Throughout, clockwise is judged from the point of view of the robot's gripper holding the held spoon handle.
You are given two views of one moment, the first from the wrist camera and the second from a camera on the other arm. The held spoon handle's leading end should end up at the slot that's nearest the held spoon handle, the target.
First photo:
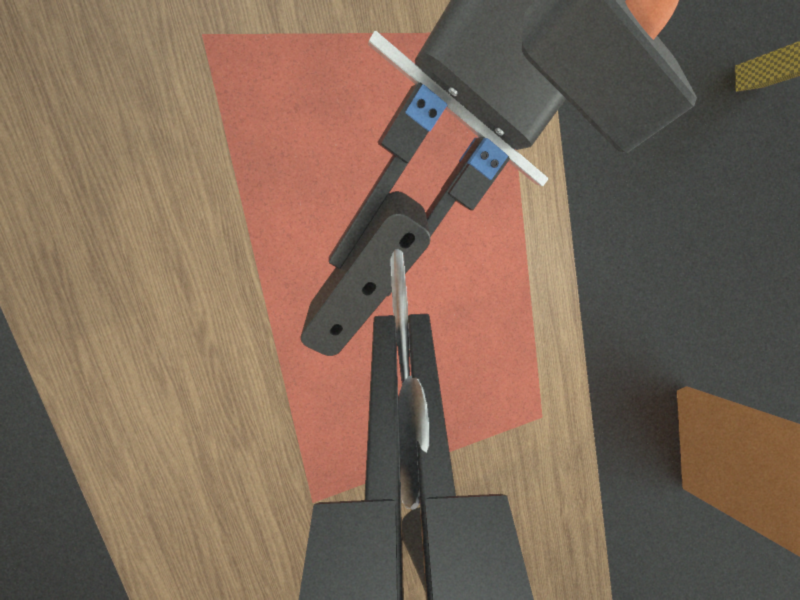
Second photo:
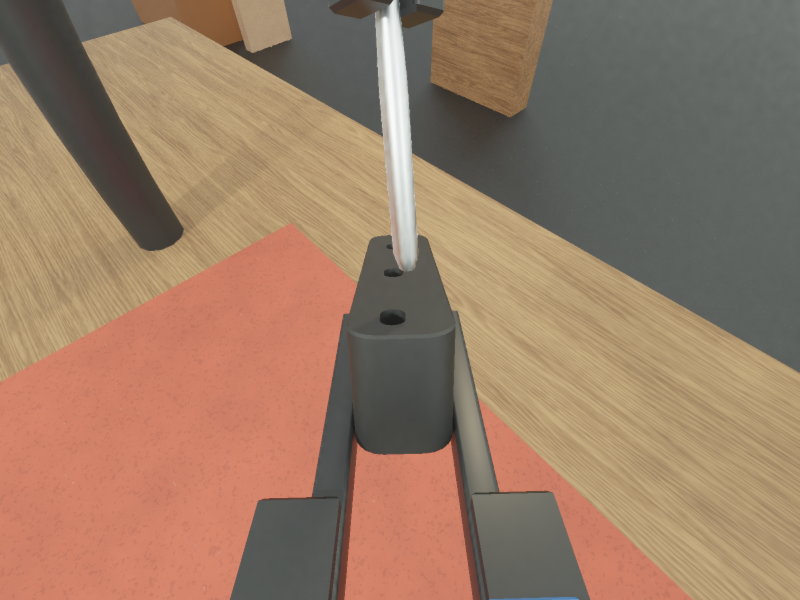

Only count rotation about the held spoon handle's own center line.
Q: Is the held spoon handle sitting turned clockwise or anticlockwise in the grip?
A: clockwise
